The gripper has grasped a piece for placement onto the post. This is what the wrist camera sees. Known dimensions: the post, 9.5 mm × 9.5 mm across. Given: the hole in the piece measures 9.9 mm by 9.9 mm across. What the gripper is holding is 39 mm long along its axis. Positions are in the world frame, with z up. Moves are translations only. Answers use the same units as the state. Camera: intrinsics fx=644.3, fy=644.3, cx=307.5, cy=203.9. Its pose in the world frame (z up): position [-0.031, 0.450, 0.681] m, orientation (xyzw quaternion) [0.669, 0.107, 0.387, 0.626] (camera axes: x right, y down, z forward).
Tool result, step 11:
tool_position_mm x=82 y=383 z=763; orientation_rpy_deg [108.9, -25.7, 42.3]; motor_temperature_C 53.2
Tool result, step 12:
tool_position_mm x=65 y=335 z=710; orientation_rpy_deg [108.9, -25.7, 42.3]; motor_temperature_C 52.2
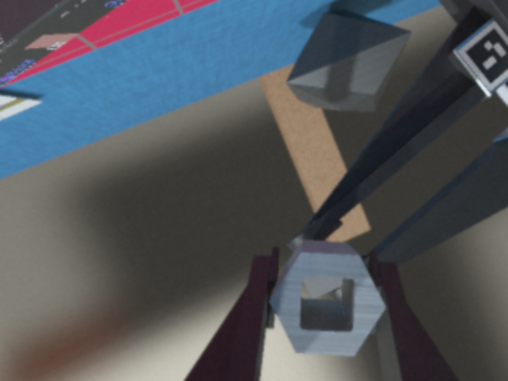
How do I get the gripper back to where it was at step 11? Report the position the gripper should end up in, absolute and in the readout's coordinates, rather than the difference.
x=82 y=383 z=763
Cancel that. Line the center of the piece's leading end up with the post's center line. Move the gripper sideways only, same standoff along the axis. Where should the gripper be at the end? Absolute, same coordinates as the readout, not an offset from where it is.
x=65 y=335 z=710
